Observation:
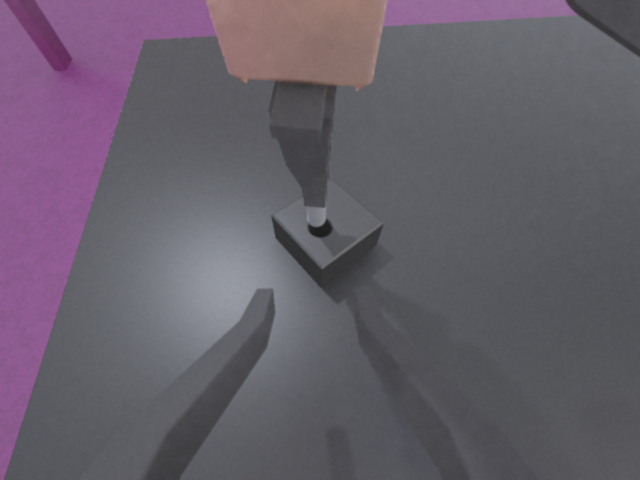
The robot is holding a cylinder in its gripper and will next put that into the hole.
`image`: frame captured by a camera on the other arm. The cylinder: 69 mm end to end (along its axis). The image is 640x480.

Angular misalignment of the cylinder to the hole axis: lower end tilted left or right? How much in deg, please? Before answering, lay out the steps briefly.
Lower end at (316, 218)
10 mm back along its center line: (316, 212)
If it were straight, that would be at (316, 210)
The difference has a component of 0.3 px left
At about 1.27 px/mm, that's 0.3 / 1.27 = 0.2 mm
Its back end leans asin(0.2 / 10) = 1° that way, so its lower end points right
Answer: 1 degree right

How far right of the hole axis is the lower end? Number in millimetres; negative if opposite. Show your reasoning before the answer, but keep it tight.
Lower end at (316, 218), hole at (320, 227)
Gap along the axis ≈ 2.5 mm
Pushed straight in, it lands at (316, 220)
Its miss has a component of 4.1 px left
Scale that way ≈ 1.22 px/mm
Offset = 4.1 / 1.22 = 3.4 mm
Answer: -3.4

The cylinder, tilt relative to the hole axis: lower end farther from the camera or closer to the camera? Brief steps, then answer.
Lower end at (316, 218)
10 mm back along its center line: (316, 212)
If it were straight, that would be at (316, 210)
The difference has a component of 1.9 px closer to the camera
At about 0.98 px/mm, that's 1.9 / 0.98 = 1.9 mm
Its back end leans asin(1.9 / 10) = 11° that way, so its lower end points farther from the camera
Answer: Farther

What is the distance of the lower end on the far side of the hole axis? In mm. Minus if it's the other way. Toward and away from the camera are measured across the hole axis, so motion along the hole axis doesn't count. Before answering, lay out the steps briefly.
Lower end at (316, 218), hole at (320, 227)
Gap along the axis ≈ 2.5 mm
Pushed straight in, it lands at (316, 220)
Its miss has a component of 6.6 px farther from the camera
Scale that way ≈ 0.97 px/mm
Offset = 6.6 / 0.97 = 6.8 mm
Answer: 6.8

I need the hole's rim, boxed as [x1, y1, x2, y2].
[308, 217, 331, 236]

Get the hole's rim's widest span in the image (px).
23

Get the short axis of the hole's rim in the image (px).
19

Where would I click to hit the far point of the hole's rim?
(320, 217)

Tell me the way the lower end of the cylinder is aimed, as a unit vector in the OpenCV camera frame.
[0.00, 0.38, 0.93]

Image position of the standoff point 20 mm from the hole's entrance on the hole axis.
(320, 211)

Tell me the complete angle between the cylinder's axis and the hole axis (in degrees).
11
